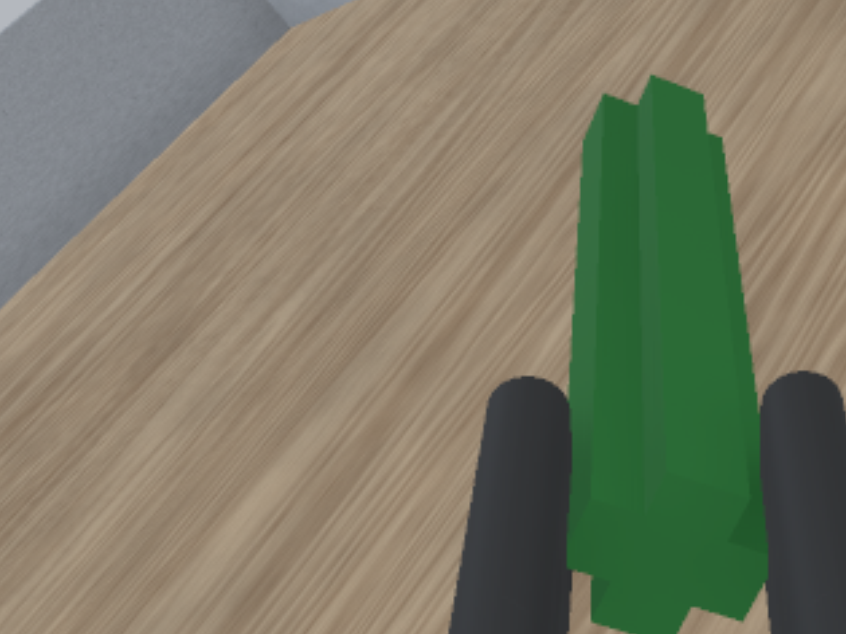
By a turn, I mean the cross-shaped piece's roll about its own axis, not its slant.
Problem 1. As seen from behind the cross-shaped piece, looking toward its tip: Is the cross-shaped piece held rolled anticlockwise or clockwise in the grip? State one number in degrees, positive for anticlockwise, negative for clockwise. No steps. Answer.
-24

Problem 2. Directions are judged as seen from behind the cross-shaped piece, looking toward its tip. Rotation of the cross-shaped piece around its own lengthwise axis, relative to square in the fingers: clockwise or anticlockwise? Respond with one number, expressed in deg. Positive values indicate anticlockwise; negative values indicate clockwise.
-24

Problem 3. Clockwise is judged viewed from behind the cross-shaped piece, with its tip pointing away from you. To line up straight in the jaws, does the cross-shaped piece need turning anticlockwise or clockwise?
anticlockwise
